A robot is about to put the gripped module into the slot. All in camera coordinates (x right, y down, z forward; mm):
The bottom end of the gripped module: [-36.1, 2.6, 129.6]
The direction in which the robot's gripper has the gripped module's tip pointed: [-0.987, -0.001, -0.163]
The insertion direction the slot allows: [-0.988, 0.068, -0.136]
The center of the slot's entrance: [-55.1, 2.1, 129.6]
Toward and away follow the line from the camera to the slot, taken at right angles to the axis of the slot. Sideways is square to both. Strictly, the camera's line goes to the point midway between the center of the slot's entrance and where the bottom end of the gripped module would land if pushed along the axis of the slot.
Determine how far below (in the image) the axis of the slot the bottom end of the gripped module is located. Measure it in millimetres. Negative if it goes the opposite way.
1.8
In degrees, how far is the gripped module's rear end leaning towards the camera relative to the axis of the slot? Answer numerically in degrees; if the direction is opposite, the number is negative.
-2
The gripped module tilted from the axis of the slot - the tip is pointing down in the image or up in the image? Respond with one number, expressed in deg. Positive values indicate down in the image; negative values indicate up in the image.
-4
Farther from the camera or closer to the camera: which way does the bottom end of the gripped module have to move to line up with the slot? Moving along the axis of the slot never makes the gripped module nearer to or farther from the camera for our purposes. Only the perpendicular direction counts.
Farther
